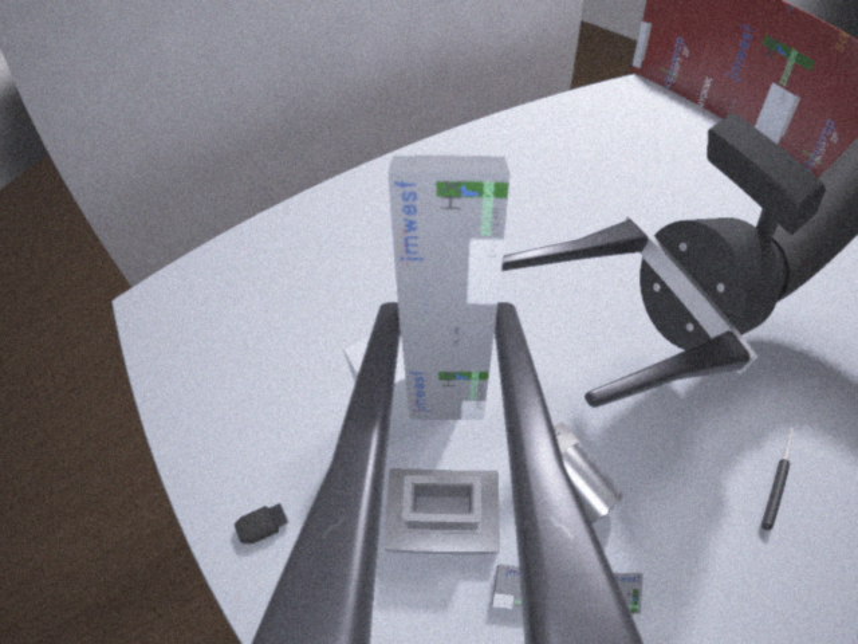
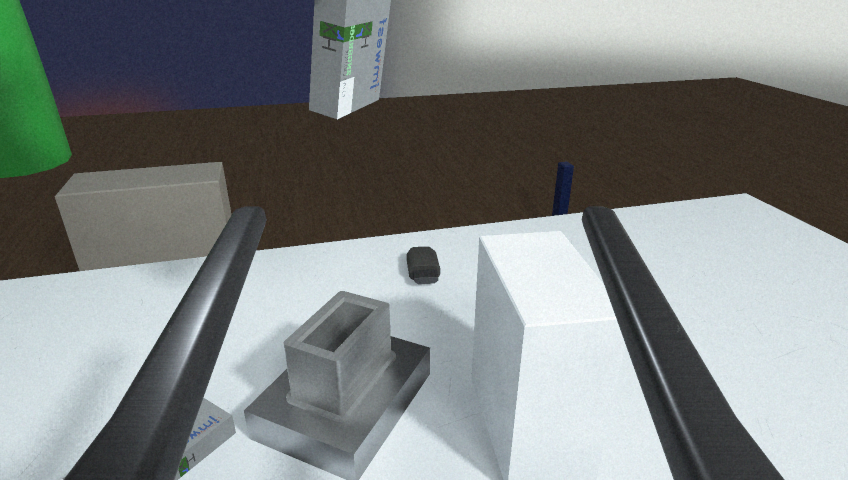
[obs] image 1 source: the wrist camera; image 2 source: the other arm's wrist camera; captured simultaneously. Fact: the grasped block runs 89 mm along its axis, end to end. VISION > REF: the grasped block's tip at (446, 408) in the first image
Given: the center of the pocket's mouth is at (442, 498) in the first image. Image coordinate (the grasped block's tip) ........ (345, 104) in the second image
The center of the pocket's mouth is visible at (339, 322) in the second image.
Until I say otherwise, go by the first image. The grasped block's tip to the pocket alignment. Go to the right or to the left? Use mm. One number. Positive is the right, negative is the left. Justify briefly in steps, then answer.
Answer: Lower end at (446, 408), pocket at (442, 498)
Gap along the axis ≈ 88.3 mm
Pushed straight in, it lands at (446, 478)
Its miss has a component of 5.2 px to the right
Scale that way ≈ 1.9 px/mm
Offset = 5.2 / 1.9 = 2.7 mm
=> -2.7

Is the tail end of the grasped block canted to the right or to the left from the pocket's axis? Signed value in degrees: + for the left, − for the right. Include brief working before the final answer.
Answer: Lower end at (446, 408)
50 mm back along its center line: (447, 299)
If it were straight, that would be at (446, 323)
The difference has a component of 2.1 px to the right
At about 3.8 px/mm, that's 2.1 / 3.8 = 0.6 mm
Its tail end leans asin(0.6 / 50) = 1° that way, so its lower end points to the left
=> -1

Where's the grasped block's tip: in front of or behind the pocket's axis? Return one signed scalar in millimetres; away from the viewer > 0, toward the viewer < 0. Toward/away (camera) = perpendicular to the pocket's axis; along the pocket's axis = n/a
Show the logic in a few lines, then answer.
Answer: The first image: lower end at (446, 408), pocket at (442, 498)
The second image: lower end at (345, 104), pocket at (339, 322)
Let g be the gap along the axis, d the offset away from the first image's camera, and s the offset to the right in the first image
s ≈ 2.7 mm
In the first image it looks 31.6 mm out along the axis: 0.24 g + 0.97 d - 0.02 s = 31.6
In the second image it looks 66.9 mm out along the axis: 0.81 g - 0.32 d - 0.49 s = 66.9
Solving: g = 88.5 mm, d = 10.7 mm
=> 10.7

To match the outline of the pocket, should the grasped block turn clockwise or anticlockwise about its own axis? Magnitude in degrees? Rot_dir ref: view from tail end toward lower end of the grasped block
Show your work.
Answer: Across its lower end, its midline runs from (410, 408) to (483, 408)
Matched to the pocket, that would run from (410, 407) to (483, 408)
So it's rolled about 1° anticlockwise
=> 1 degree clockwise

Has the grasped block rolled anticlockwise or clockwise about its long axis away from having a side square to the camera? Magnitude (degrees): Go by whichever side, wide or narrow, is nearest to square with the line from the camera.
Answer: 0 degrees

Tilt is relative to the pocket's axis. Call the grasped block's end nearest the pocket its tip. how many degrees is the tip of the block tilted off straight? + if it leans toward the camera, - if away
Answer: +10°
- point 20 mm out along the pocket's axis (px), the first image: (441, 488)
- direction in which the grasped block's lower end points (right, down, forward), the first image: [-0.01, 0.72, 0.69]
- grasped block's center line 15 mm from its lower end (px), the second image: (350, 56)
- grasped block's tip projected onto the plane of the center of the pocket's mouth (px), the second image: (360, 333)

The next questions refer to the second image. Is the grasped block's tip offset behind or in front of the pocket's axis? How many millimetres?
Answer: 8.1 mm in front

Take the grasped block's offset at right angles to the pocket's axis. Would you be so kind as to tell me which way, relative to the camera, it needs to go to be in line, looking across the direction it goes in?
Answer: Away from the camera
